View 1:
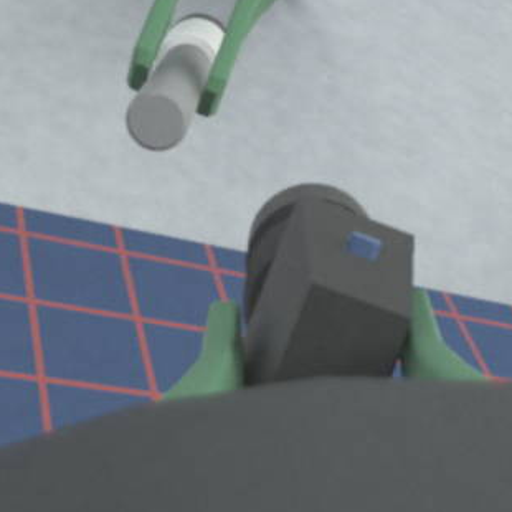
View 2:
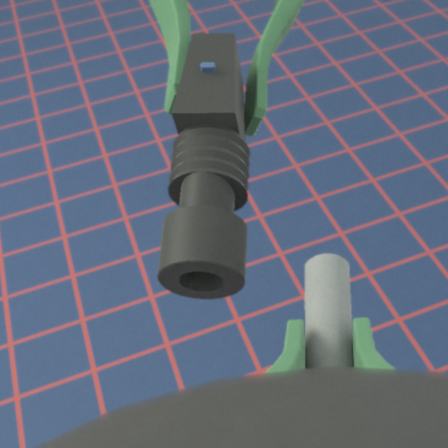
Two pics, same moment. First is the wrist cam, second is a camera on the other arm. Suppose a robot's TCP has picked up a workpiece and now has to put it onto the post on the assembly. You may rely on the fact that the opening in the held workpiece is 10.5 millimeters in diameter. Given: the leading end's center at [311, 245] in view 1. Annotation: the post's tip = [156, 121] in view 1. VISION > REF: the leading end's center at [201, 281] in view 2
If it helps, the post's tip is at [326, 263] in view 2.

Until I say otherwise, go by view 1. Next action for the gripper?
Swing the workpiece's tail end 5° toward the bottom of the picture, pivoting on its leading end. Move the workpiece 24 mm to the left and 19 mm toward the top of the picture. Then guide it straight on.
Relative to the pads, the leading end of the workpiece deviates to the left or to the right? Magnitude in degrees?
1° left
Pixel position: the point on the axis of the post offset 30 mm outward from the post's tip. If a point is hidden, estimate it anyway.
[132, 165]
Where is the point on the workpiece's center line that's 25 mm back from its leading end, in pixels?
[316, 284]
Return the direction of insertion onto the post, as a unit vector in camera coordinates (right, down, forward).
[-0.02, -0.27, 0.96]
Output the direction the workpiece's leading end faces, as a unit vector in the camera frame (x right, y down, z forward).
[-0.03, -0.20, 0.98]
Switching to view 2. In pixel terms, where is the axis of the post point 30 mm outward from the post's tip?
[323, 157]
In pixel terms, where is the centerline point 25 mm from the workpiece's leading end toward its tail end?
[208, 190]
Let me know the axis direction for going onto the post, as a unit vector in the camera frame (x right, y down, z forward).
[0.03, 0.86, -0.51]
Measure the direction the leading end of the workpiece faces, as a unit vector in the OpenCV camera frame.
[0.01, 0.90, -0.44]
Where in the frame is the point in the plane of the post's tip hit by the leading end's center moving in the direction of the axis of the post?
[200, 289]
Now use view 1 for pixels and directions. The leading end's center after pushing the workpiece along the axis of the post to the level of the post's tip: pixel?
[311, 242]
